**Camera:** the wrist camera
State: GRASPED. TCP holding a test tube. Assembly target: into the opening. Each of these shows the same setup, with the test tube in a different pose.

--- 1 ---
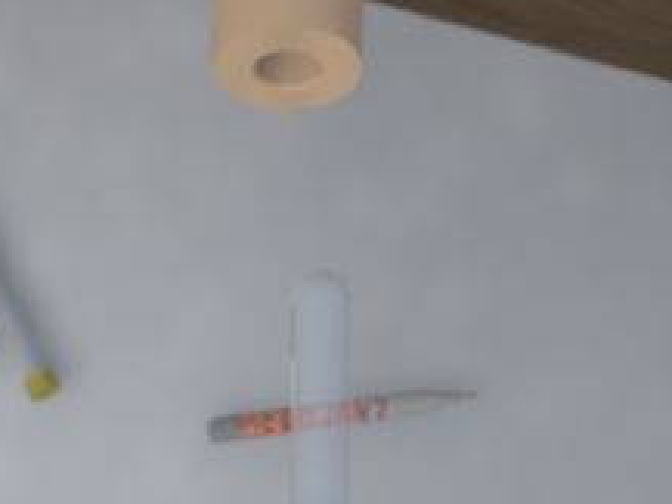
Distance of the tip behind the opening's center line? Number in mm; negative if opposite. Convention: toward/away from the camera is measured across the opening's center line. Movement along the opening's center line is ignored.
2
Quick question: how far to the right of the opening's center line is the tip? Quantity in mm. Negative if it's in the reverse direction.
6
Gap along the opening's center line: 27 mm

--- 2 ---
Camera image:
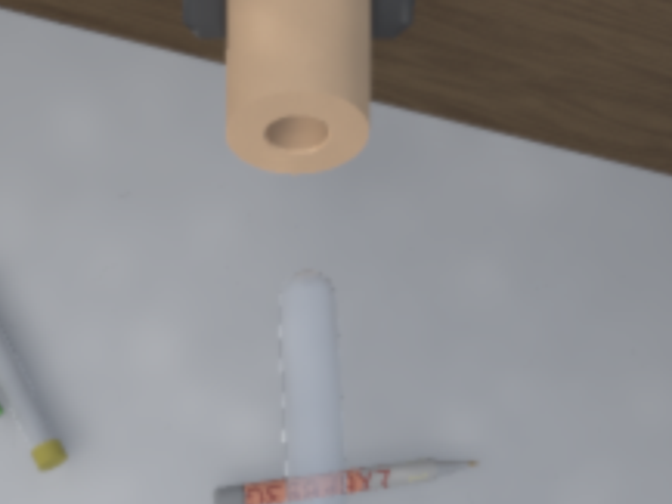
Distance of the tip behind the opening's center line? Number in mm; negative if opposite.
-1
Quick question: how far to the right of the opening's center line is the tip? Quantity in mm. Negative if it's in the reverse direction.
1
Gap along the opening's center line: 21 mm

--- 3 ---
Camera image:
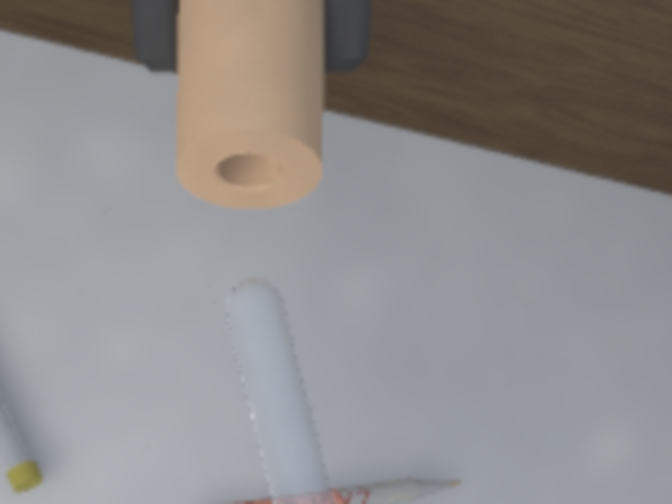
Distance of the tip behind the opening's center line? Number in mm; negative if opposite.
2
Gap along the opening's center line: 15 mm

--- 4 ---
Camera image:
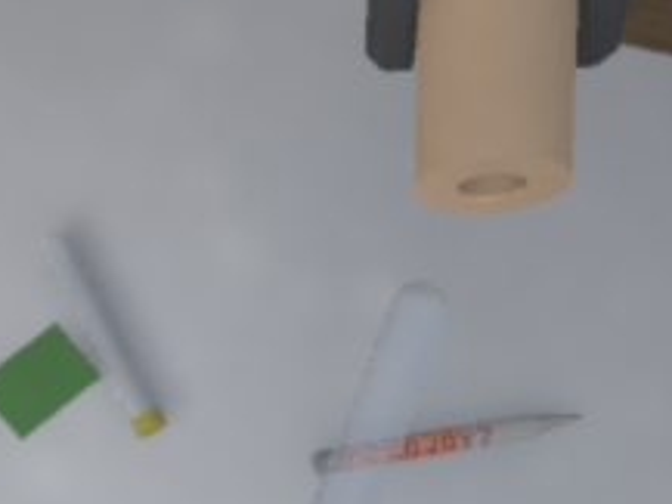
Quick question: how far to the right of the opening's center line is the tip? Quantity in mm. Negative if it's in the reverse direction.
-8
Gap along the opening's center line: 13 mm

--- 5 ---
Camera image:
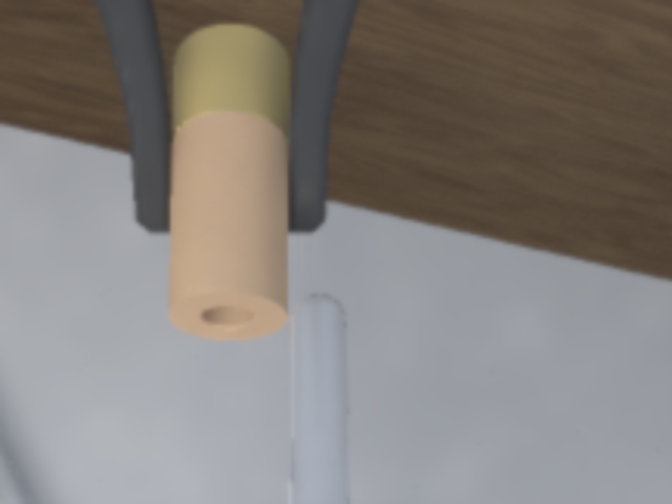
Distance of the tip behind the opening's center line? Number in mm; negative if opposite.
-19
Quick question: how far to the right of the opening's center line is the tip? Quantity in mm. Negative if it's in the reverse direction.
15
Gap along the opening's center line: 5 mm

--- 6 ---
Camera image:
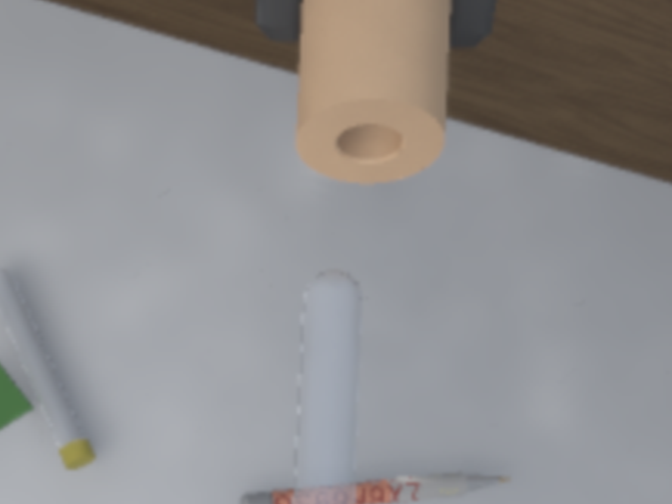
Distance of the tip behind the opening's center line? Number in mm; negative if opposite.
2
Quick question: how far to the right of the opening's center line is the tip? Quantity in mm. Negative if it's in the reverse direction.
-4
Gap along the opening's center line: 18 mm

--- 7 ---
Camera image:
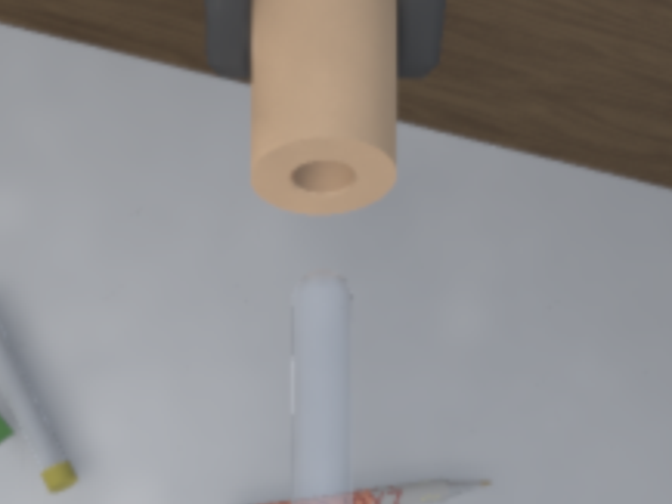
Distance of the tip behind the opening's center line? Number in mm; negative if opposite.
0
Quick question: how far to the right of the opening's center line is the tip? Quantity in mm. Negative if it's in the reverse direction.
0
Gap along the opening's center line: 14 mm

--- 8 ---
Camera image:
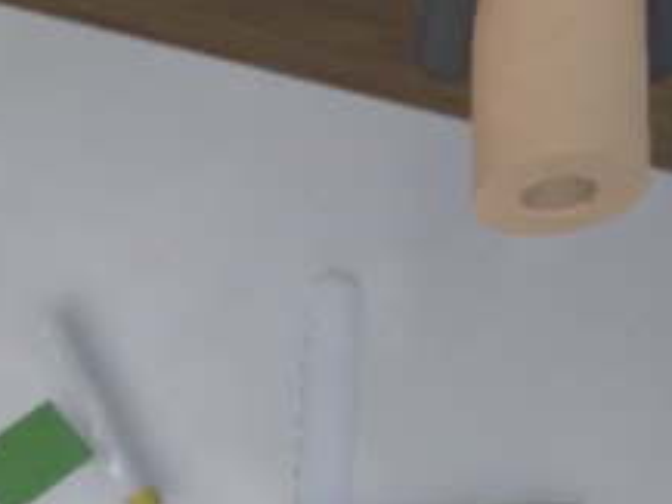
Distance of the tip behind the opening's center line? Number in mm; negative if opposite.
9
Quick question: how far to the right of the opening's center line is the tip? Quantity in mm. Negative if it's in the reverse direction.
-29
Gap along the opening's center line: 4 mm
